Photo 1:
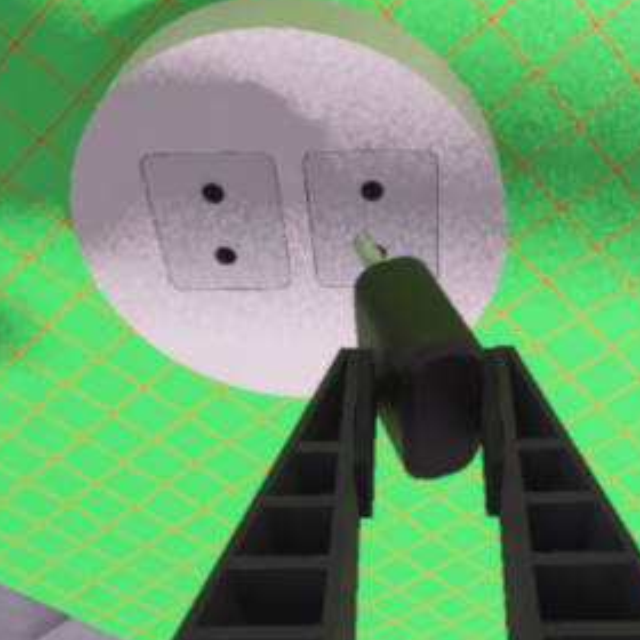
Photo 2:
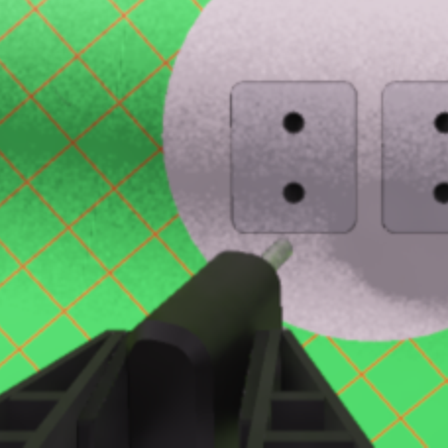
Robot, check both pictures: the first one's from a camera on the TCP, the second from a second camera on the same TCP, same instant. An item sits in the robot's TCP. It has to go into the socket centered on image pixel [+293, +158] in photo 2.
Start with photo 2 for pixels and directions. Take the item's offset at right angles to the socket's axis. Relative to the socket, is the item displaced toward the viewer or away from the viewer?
Away from the viewer
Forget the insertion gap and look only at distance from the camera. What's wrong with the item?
Too far from the camera.
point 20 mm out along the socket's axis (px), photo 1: [371, 268]
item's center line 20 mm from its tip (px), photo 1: [397, 334]
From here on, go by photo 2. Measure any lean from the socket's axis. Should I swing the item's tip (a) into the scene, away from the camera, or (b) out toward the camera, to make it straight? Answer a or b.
a
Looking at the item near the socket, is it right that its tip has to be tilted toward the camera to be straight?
No
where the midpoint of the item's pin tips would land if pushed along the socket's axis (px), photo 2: [292, 210]
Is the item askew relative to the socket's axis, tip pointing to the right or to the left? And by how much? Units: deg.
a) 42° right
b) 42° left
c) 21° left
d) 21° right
d
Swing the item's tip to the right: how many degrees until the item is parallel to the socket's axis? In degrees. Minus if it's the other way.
-21
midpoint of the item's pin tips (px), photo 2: [284, 291]
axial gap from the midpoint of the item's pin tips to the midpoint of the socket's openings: 44 mm
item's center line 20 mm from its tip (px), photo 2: [240, 343]
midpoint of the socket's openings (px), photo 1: [374, 223]
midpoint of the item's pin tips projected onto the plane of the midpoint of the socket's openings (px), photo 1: [372, 174]
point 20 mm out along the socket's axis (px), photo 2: [290, 184]
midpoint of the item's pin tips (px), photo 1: [364, 279]
